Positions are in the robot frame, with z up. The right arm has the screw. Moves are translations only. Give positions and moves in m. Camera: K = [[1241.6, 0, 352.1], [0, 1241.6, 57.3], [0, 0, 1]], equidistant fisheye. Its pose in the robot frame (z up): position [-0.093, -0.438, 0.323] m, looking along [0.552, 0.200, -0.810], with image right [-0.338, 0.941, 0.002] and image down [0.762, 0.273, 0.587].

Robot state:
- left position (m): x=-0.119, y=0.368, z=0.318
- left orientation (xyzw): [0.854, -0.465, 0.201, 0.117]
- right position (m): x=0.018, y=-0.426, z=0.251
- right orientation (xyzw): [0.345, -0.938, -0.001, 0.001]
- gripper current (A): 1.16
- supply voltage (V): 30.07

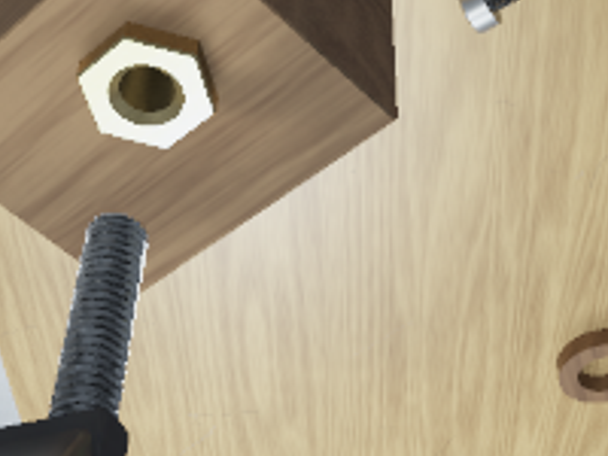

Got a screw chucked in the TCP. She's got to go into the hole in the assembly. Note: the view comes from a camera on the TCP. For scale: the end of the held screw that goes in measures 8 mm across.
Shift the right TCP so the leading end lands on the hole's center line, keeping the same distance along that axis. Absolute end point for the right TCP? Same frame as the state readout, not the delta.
x=0.018, y=-0.426, z=0.251

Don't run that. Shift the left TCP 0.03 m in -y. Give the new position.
x=-0.119, y=0.338, z=0.318
